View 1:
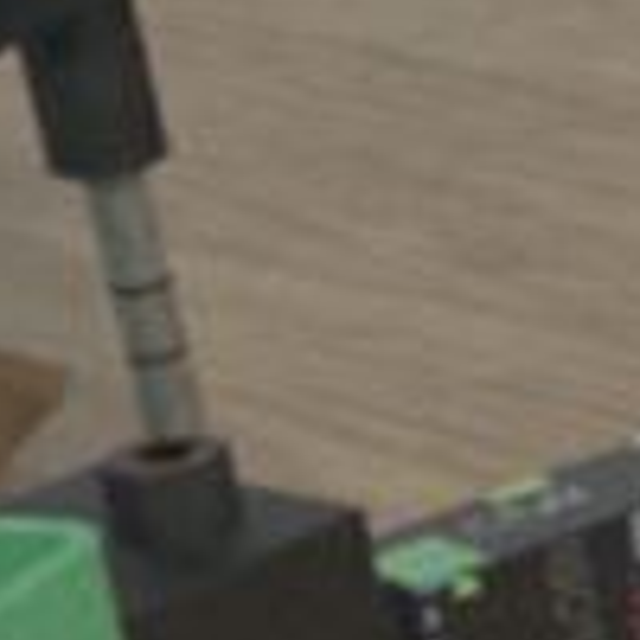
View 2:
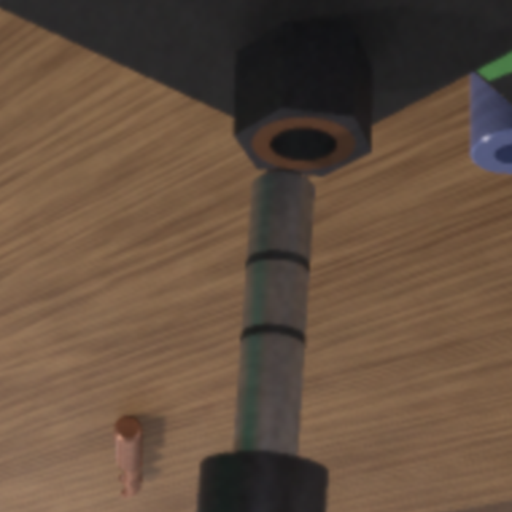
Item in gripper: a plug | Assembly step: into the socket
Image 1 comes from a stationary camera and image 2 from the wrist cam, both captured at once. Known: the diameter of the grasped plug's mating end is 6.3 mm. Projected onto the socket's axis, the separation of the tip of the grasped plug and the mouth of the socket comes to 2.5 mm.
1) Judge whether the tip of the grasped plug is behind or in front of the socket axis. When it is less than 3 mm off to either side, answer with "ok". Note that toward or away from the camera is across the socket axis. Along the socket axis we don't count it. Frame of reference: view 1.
ok
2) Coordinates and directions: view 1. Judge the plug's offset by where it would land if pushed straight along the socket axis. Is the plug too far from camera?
No
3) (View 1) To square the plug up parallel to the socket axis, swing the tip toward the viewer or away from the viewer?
toward
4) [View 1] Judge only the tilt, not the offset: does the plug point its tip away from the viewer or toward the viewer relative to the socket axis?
away
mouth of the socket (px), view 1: (163, 453)
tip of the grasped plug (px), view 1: (177, 434)
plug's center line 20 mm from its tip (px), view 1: (132, 252)
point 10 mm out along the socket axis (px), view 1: (143, 362)
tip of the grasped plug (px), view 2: (283, 179)
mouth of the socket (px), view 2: (303, 144)
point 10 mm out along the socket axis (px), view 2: (301, 240)
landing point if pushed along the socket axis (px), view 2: (284, 155)
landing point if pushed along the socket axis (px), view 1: (182, 457)
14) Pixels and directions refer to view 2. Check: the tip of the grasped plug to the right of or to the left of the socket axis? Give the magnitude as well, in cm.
left, 0.19 cm
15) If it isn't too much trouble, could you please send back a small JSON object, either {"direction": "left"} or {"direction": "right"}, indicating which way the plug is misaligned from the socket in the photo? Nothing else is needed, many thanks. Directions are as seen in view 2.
{"direction": "left"}
